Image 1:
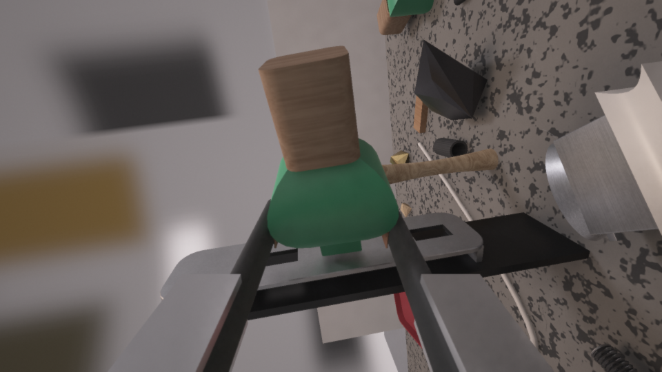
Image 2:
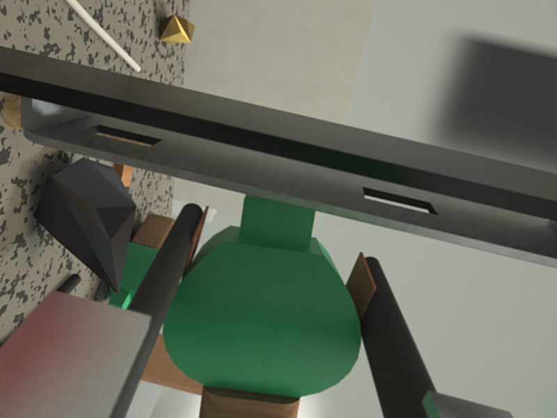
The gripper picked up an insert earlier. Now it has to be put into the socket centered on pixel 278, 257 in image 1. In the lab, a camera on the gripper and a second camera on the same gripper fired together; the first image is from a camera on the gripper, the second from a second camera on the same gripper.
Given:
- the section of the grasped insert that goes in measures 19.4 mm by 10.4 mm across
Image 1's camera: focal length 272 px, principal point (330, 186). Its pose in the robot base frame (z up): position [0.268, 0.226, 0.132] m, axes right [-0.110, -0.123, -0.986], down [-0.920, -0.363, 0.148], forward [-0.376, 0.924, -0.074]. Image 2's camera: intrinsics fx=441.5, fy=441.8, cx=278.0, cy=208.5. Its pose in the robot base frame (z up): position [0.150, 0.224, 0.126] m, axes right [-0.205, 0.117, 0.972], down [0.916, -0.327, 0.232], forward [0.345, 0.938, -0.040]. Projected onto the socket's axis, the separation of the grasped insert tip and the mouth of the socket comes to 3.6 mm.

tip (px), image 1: (341, 246)
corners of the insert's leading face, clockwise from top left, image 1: (323, 241), (358, 236), (361, 251), (323, 256)
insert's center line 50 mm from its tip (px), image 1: (324, 157)
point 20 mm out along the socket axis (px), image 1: (270, 223)
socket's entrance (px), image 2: (396, 208)
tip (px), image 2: (280, 198)
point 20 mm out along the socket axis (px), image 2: (376, 270)
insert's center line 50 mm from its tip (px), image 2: (254, 363)
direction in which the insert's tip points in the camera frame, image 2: [0.15, -0.97, -0.17]
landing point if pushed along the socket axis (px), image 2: (282, 186)
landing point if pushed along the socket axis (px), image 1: (342, 252)

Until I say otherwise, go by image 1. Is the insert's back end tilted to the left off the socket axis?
yes

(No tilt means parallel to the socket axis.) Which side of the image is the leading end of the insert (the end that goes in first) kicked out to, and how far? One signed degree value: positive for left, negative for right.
-5°

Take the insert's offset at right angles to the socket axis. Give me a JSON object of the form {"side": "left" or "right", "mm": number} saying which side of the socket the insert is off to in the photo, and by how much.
{"side": "right", "mm": 32.1}

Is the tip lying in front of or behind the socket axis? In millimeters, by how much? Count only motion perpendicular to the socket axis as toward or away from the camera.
in front, 6.0 mm

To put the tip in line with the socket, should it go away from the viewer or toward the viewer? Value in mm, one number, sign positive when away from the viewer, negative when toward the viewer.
6.0

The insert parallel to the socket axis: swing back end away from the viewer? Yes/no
yes

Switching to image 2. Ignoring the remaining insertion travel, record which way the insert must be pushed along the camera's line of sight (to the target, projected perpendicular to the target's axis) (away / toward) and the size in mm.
Away, 7.4 mm

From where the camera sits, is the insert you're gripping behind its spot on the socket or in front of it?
In front

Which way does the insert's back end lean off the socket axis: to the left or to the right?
right

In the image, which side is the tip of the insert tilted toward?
Left
